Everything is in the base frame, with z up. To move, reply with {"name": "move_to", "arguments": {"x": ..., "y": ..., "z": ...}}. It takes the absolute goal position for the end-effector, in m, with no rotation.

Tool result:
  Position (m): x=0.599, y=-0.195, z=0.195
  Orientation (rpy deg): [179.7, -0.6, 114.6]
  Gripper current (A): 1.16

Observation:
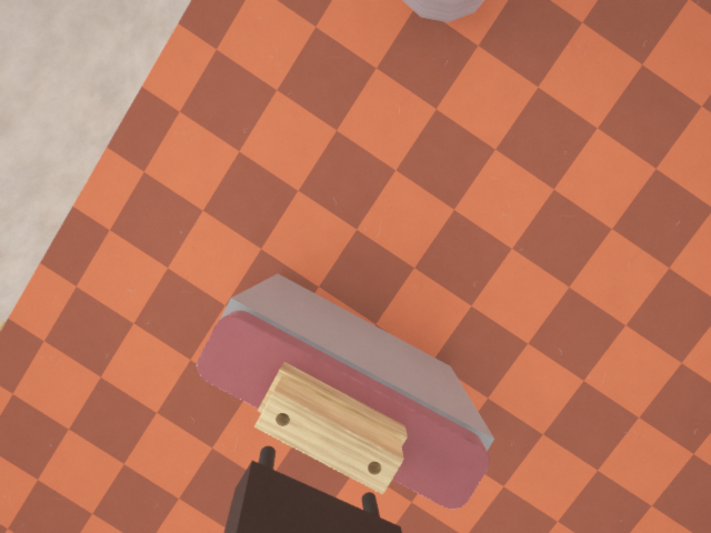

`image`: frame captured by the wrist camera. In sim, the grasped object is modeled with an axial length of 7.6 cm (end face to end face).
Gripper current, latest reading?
1.16 A

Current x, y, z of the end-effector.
x=0.599, y=-0.195, z=0.195
